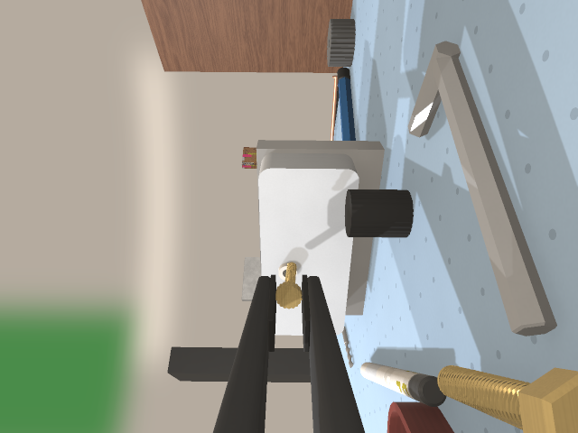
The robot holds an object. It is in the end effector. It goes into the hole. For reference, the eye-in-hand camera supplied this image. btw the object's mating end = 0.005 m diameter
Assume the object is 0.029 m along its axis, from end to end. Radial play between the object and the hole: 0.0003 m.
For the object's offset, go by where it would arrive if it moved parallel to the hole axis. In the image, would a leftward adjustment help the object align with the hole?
Yes

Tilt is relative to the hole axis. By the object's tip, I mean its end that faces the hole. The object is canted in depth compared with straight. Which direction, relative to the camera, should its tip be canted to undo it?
Toward the camera

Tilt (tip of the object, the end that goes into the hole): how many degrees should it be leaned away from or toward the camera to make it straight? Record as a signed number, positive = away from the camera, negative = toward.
-9°

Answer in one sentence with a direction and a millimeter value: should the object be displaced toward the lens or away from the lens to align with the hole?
It should be displaced 10.4 mm away from the lens.

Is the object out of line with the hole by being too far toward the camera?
Yes

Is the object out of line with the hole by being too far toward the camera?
Yes

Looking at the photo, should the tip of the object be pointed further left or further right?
It should be pointed further left.

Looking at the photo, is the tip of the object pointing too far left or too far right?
It's pointing too far right.
